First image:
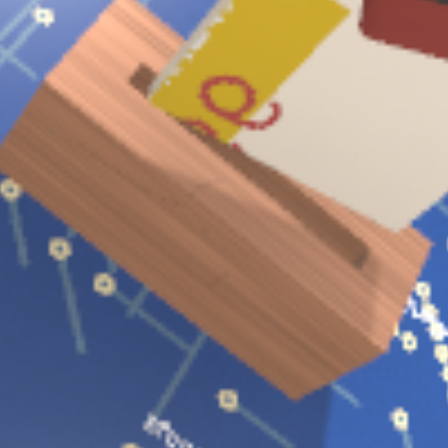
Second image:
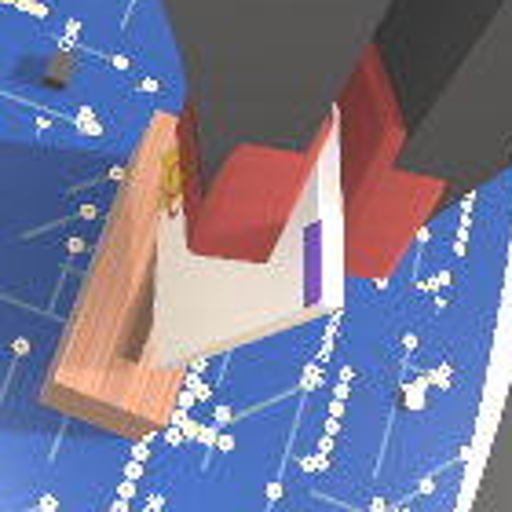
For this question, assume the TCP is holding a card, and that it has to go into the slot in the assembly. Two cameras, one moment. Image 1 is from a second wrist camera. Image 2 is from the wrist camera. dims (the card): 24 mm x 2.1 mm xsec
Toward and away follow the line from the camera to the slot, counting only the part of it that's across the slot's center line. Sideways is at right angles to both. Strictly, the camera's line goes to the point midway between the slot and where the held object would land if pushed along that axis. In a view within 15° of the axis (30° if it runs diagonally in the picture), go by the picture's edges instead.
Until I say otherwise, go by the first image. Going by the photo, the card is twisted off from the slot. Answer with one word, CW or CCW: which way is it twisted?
CCW
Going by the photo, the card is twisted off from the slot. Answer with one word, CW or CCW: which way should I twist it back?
CW
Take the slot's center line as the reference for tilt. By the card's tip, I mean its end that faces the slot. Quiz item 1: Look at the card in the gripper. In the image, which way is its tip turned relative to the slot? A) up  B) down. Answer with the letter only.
B
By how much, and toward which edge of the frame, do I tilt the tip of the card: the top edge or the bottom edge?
2° toward the top edge
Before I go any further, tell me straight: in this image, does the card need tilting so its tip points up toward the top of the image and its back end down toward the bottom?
Yes
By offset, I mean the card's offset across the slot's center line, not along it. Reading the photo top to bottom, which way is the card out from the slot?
Toward the bottom
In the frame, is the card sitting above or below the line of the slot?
Below
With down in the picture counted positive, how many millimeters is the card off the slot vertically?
1.1 mm
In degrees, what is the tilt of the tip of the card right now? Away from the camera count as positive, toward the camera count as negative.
-8°
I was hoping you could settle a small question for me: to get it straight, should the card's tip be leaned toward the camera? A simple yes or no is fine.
No
